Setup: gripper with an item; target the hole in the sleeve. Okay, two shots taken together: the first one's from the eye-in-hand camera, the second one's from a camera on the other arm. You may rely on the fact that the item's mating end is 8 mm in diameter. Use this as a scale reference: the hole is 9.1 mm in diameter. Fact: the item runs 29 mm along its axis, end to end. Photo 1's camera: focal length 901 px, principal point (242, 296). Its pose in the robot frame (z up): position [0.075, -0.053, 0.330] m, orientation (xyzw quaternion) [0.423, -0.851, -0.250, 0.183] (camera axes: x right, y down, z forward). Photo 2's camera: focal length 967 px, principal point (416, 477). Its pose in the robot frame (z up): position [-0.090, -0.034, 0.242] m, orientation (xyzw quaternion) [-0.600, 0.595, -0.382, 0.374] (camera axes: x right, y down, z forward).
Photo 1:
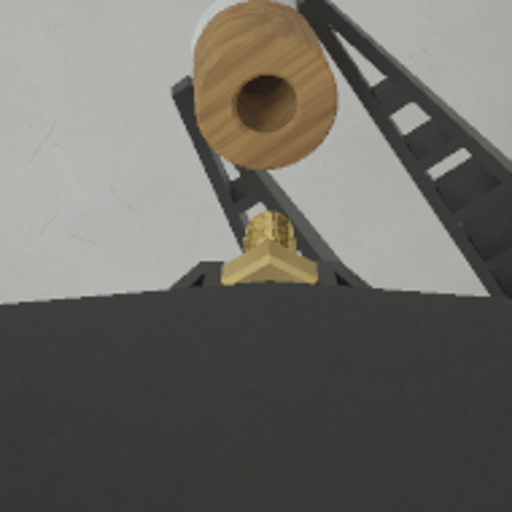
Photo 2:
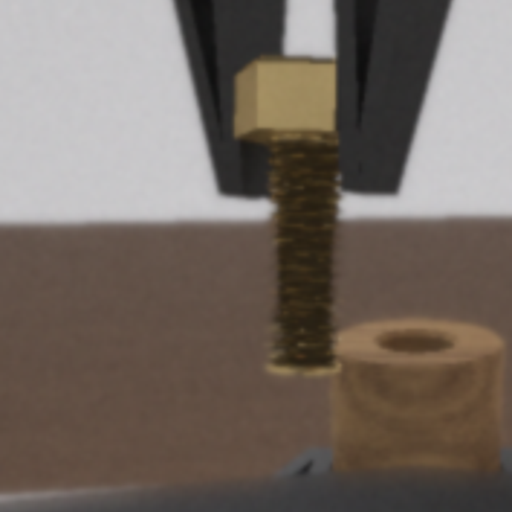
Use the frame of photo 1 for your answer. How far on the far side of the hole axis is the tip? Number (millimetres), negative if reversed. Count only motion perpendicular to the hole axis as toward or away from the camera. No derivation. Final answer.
20.5
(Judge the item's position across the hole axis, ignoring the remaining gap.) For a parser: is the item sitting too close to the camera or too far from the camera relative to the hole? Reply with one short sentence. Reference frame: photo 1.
It is too far from the camera.
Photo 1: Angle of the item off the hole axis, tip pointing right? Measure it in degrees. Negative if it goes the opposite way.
3
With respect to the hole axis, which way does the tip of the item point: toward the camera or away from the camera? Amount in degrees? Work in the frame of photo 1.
13° away
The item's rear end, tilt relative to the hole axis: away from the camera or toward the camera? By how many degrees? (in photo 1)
13° toward
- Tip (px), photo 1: (269, 234)
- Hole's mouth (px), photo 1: (267, 106)
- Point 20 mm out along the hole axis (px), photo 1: (282, 168)
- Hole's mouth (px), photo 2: (416, 340)
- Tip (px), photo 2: (303, 371)
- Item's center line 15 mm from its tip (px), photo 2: (305, 220)
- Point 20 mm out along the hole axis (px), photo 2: (416, 165)
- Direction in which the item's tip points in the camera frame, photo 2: [-0.04, 0.98, 0.19]
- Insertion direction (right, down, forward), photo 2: [0.00, 0.92, 0.40]
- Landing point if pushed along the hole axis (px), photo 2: (304, 386)
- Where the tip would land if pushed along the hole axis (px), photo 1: (268, 228)
